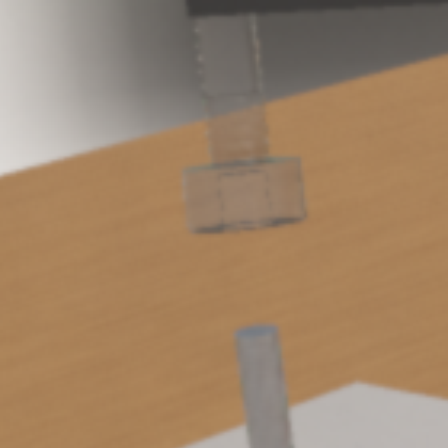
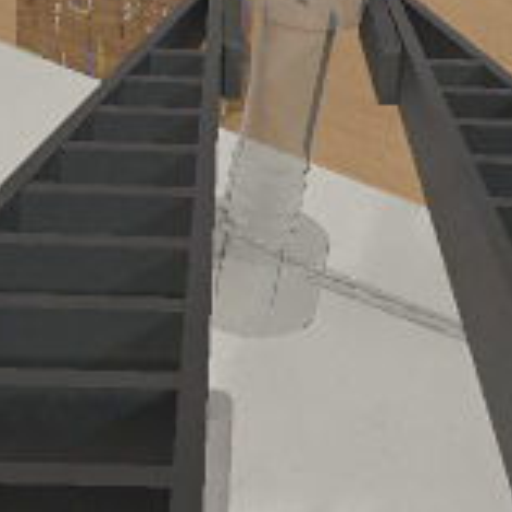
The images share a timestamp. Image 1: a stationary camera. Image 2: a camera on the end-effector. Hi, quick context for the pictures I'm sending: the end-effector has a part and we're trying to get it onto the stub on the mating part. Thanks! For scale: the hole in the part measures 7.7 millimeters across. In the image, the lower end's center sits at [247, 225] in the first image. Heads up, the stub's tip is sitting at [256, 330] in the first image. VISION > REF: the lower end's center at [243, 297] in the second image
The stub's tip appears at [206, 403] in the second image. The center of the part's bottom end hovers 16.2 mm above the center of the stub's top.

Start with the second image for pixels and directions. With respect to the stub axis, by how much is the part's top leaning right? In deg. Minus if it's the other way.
8
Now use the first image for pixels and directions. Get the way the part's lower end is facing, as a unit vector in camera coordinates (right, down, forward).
[0.11, 0.99, 0.11]
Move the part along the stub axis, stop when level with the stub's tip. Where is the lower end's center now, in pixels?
[260, 323]
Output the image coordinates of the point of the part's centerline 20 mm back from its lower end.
[233, 100]
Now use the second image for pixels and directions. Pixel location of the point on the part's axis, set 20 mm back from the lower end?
[271, 157]
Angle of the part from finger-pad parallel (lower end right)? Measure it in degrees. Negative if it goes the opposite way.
-8
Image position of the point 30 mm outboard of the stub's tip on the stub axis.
[214, 199]
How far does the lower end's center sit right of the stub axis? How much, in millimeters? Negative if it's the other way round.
4
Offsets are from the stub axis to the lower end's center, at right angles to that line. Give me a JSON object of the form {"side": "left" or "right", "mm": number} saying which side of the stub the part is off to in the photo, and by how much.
{"side": "right", "mm": 4}
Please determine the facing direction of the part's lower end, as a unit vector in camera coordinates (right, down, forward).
[-0.18, 0.93, 0.32]
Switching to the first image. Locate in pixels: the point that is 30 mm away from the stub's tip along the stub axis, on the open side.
[231, 146]
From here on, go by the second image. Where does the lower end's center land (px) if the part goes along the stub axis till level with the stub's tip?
[238, 405]
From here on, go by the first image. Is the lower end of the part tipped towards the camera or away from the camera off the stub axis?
Towards
